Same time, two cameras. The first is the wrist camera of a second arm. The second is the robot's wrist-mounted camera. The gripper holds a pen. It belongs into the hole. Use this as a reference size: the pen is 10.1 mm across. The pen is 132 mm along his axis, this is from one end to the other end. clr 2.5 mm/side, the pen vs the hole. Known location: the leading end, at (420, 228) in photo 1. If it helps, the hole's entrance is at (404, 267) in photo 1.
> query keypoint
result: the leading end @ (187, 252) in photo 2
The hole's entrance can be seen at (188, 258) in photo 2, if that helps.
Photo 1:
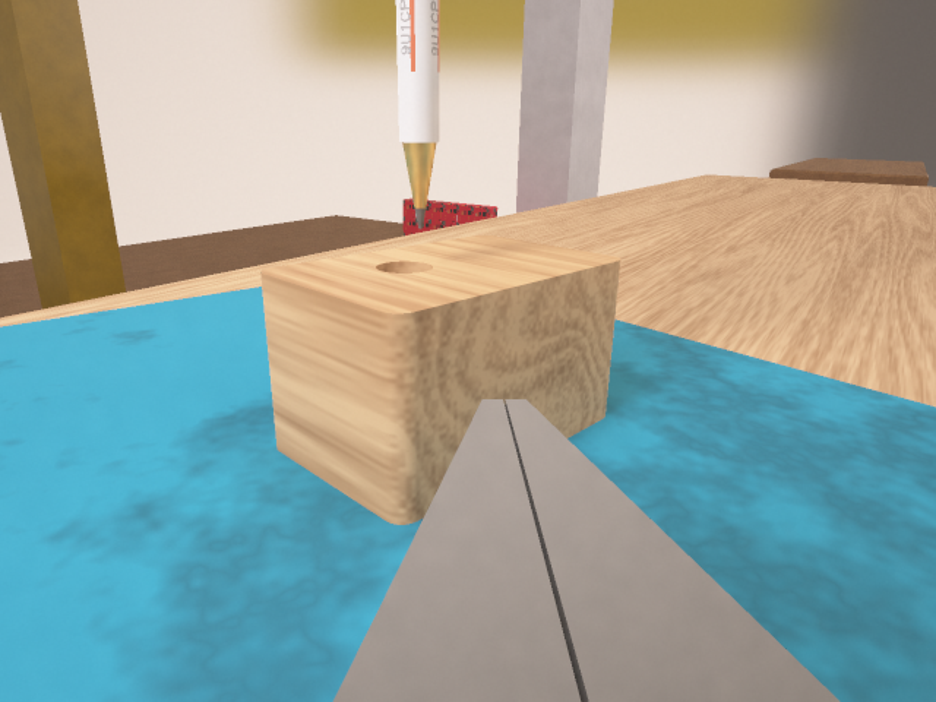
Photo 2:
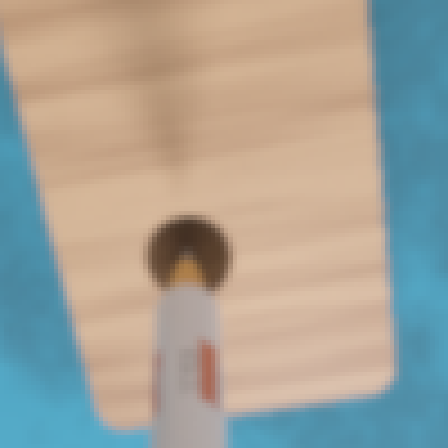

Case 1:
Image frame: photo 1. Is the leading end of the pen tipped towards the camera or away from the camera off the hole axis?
away
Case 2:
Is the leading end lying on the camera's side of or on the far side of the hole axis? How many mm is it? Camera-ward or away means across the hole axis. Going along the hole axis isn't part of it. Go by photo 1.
2.8 mm to the far side
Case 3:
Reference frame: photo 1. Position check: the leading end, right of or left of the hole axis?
right
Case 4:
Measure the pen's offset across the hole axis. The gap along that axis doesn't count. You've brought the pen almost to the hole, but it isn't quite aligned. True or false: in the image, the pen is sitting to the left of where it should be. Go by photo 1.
False
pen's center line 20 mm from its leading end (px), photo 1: (419, 149)
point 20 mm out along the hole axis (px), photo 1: (403, 189)
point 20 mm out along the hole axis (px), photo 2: (187, 310)
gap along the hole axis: 9.7 mm
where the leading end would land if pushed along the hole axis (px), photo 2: (187, 228)
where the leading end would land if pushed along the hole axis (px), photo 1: (420, 264)
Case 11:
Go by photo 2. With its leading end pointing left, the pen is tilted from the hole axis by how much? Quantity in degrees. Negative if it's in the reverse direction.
1
